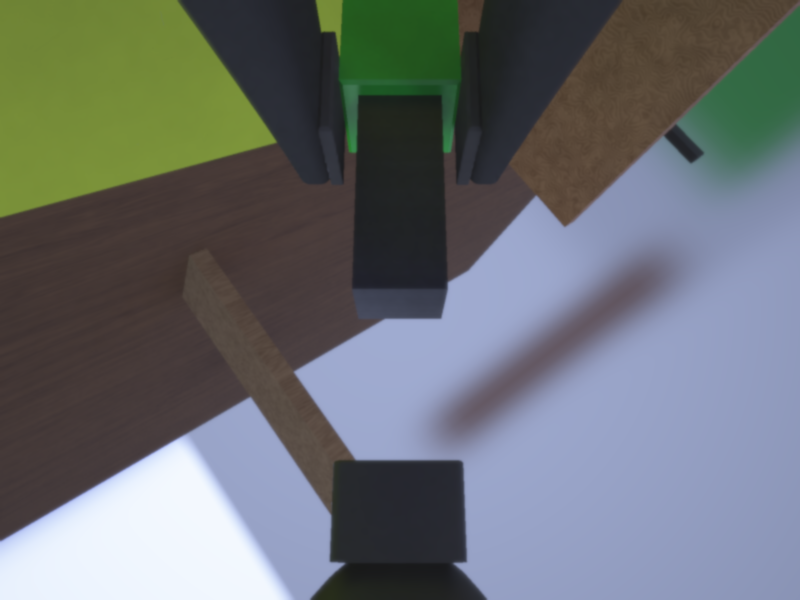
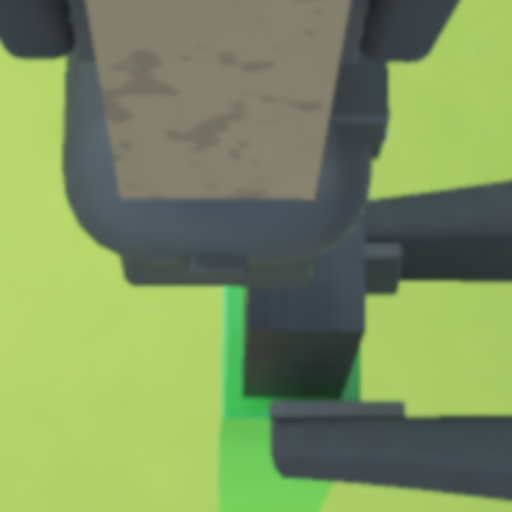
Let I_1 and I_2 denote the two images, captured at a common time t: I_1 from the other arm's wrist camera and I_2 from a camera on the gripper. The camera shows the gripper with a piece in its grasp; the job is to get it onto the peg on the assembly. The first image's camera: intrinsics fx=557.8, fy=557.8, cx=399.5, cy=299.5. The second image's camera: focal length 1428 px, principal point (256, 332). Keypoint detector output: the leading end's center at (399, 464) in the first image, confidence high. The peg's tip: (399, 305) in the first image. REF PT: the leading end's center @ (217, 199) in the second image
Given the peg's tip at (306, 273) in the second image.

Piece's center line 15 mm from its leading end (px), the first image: (399, 571)
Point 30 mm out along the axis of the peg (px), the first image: (399, 517)
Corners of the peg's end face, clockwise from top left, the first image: (351, 289), (448, 289), (441, 318), (358, 318)
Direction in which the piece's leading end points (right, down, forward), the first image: [0.00, -0.94, 0.34]
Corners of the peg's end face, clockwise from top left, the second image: (248, 217), (364, 219), (366, 331), (247, 329)
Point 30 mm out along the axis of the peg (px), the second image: (326, 174)
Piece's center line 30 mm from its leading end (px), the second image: (217, 62)
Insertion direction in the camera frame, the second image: [-0.03, 0.27, 0.96]
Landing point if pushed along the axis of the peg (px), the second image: (217, 271)
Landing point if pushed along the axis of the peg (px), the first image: (399, 325)
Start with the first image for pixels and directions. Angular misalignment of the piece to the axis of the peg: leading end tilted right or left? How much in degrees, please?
0°
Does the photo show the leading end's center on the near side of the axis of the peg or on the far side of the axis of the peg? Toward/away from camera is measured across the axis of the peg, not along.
Far side
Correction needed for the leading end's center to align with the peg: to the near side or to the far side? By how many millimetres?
Near side, 10.3 mm
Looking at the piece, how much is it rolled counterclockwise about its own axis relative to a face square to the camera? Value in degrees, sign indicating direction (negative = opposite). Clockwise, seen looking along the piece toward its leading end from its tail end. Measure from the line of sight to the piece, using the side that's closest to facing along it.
1
